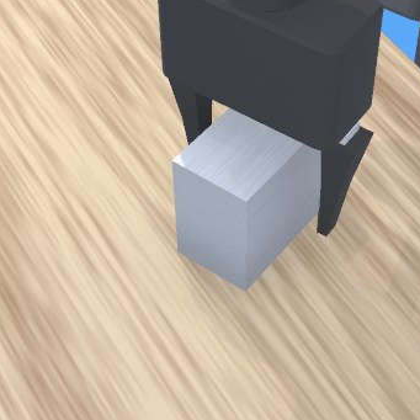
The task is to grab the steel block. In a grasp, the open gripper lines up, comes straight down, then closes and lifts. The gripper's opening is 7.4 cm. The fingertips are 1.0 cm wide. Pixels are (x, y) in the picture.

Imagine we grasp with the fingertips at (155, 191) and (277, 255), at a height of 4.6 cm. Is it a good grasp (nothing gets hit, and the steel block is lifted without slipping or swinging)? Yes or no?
No
